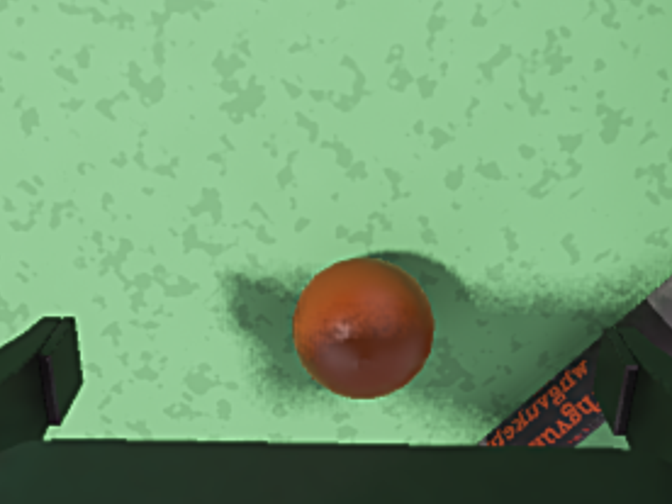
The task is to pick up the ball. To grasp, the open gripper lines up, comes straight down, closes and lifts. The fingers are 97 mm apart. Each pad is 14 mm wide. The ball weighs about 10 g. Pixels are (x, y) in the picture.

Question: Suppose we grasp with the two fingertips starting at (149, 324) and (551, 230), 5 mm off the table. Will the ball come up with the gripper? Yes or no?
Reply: Yes
